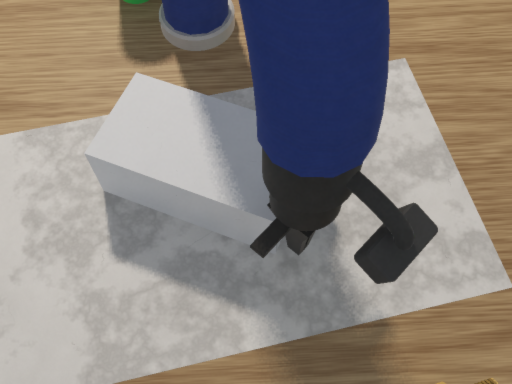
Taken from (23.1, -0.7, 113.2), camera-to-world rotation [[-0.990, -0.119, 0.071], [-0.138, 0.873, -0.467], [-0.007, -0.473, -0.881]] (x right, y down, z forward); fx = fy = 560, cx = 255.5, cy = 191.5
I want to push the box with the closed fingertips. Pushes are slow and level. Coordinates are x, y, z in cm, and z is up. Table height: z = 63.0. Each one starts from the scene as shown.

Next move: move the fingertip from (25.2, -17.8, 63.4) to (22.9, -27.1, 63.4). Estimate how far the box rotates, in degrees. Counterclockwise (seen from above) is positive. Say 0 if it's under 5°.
34

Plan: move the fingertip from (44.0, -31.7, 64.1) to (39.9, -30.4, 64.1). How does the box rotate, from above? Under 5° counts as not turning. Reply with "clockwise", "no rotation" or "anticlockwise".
no rotation

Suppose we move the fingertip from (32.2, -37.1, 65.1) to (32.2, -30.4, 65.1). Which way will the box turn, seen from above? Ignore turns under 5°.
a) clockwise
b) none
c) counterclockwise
b
